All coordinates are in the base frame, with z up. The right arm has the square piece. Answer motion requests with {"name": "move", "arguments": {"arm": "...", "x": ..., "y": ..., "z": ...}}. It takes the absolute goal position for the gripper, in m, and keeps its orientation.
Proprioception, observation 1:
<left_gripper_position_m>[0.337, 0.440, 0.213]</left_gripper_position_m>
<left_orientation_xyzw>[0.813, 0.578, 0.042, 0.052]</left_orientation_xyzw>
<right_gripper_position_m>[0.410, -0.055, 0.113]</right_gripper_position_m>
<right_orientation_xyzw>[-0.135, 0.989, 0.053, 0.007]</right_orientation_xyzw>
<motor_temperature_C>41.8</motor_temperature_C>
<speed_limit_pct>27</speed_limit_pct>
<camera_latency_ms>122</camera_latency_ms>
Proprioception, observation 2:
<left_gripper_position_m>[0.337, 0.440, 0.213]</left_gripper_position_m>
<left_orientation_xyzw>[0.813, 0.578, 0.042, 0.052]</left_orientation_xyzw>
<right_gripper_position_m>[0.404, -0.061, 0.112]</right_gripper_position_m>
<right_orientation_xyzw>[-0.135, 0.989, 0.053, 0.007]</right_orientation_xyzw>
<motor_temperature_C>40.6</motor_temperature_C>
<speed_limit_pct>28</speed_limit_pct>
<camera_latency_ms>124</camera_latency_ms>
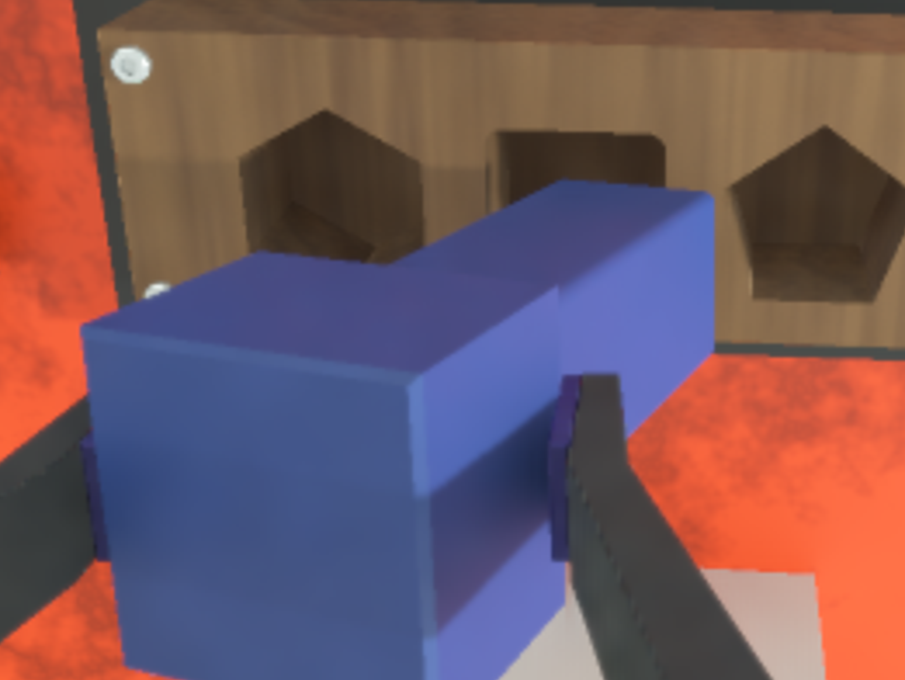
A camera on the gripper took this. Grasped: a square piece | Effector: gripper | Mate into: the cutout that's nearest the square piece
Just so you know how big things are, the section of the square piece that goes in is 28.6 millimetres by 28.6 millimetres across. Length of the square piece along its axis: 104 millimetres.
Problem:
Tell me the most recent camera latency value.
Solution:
124 ms
